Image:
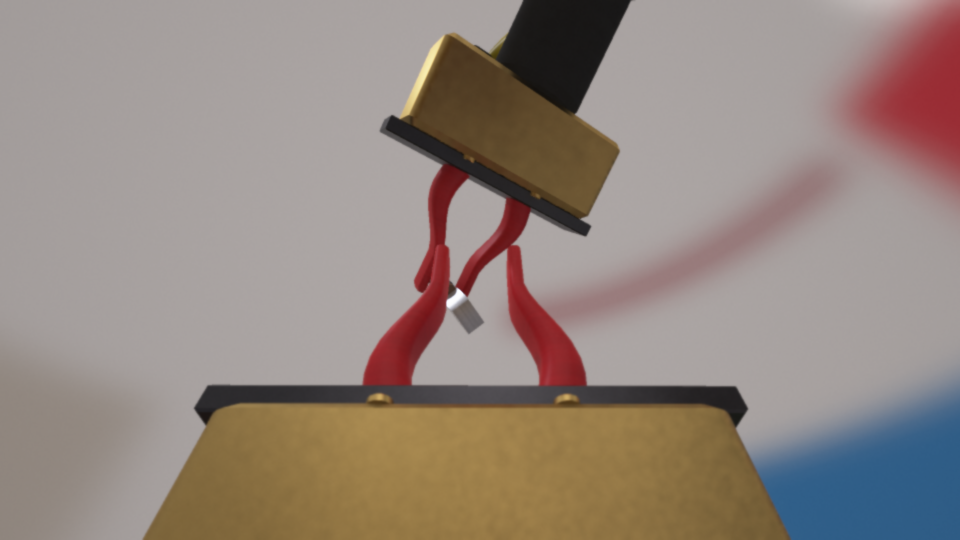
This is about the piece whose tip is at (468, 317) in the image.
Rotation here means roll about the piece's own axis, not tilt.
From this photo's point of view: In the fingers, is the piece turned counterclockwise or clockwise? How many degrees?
clockwise, 31°

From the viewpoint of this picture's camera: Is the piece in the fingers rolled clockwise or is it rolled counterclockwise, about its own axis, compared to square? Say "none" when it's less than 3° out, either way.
clockwise

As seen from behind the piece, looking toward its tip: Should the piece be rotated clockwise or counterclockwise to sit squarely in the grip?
clockwise
